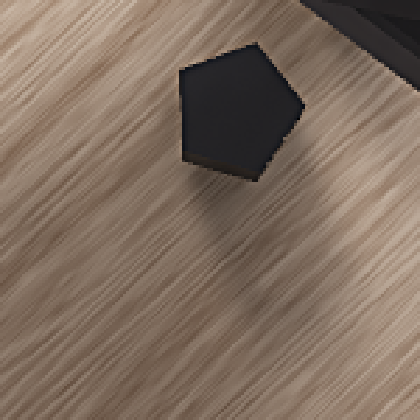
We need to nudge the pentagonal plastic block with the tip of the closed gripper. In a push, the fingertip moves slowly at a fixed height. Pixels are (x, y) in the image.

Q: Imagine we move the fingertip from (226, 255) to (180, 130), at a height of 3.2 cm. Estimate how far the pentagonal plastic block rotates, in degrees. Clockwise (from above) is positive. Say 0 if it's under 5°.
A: 30
